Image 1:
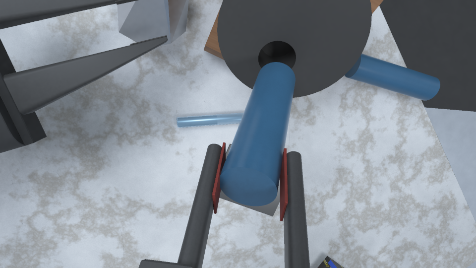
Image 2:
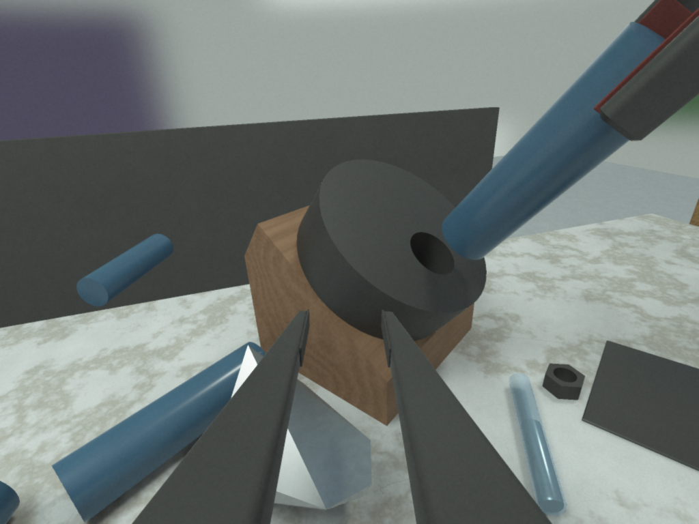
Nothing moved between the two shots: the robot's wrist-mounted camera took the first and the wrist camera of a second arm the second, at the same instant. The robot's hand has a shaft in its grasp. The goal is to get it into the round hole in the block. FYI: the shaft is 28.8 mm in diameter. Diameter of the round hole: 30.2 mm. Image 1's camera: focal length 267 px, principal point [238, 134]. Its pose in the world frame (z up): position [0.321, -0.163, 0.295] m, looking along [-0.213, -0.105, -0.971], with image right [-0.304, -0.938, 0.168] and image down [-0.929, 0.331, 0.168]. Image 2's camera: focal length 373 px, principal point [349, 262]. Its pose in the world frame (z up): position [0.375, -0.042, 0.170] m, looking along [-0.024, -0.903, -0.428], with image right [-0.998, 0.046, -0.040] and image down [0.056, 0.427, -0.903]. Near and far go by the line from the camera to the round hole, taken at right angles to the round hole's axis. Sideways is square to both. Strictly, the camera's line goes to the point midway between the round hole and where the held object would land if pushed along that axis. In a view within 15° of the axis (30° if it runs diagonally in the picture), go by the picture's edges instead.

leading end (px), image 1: [276, 79]
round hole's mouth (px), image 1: [276, 58]
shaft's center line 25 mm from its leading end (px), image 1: [271, 97]
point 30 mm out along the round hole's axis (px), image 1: [276, 78]
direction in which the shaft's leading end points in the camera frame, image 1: [0.24, -0.64, 0.73]
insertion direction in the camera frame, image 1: [0.11, -0.69, 0.72]
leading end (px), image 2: [465, 236]
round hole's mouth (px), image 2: [432, 252]
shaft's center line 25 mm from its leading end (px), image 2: [496, 208]
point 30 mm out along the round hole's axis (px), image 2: [467, 218]
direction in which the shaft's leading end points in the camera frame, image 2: [-0.36, 0.50, 0.79]
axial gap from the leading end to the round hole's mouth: 2.0 cm
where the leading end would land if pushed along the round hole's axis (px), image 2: [442, 258]
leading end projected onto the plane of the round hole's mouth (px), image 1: [276, 66]

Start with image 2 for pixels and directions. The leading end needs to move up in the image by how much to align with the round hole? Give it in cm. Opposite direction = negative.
0.6

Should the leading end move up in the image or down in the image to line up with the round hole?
up

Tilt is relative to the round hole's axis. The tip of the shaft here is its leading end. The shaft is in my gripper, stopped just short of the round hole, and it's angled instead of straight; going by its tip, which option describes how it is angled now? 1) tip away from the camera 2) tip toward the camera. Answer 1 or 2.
1

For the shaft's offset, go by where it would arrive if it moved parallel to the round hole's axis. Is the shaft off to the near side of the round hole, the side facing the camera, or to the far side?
far

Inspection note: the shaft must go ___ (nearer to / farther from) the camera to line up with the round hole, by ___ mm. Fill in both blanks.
Nearer to, 3 mm

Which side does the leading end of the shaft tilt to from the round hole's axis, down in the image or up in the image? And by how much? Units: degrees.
up, 0.5 deg
